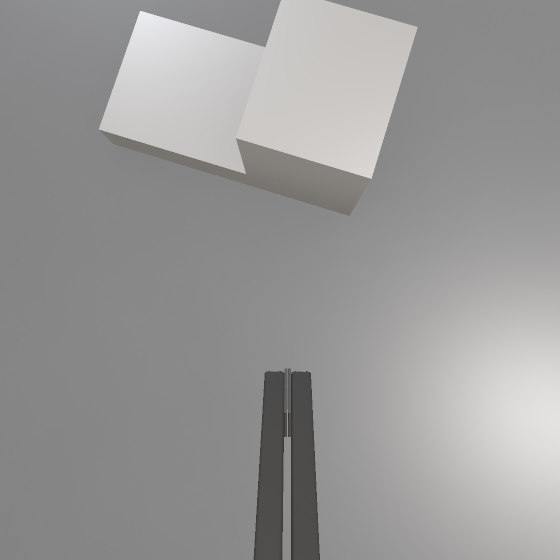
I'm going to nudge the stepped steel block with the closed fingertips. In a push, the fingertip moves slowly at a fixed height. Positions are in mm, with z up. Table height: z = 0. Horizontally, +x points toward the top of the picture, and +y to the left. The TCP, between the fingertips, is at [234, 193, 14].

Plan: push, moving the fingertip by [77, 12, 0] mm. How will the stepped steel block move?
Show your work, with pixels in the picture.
The push goes from [287, 380] to [244, 111].
In the picture, it goes mostly up.
The center of mass is at [281, 112].
The push's line passes left of the center of mass.
Pushing up, left of the center of mass, turns it clockwise.
Answer: It slides, and turns clockwise by about 20° (seen from above).
